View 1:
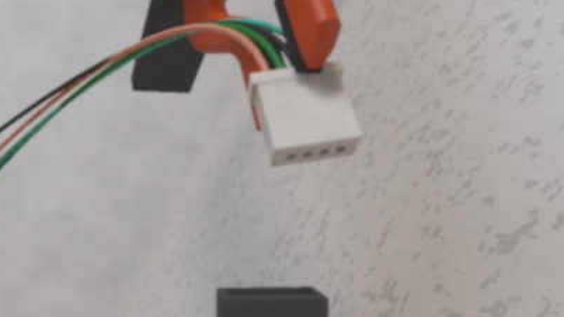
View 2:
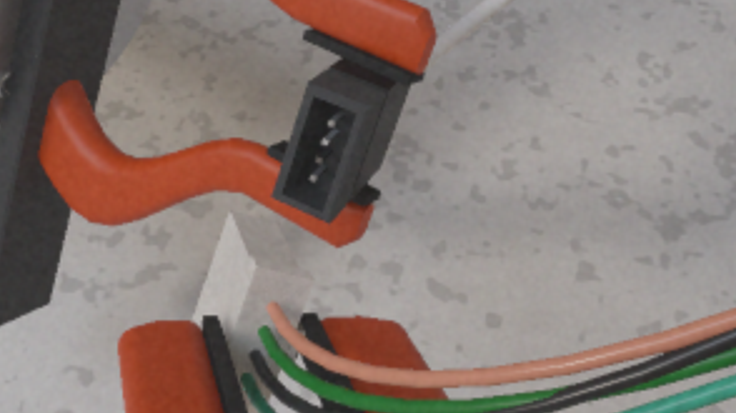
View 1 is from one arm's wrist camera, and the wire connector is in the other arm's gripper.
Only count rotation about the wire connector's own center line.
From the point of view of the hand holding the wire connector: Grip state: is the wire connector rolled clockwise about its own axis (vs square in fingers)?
Yes

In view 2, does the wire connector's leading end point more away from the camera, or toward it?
Away

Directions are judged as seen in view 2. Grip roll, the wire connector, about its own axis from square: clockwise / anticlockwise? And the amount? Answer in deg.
16° clockwise

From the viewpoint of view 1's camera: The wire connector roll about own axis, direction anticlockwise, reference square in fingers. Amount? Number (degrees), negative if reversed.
16
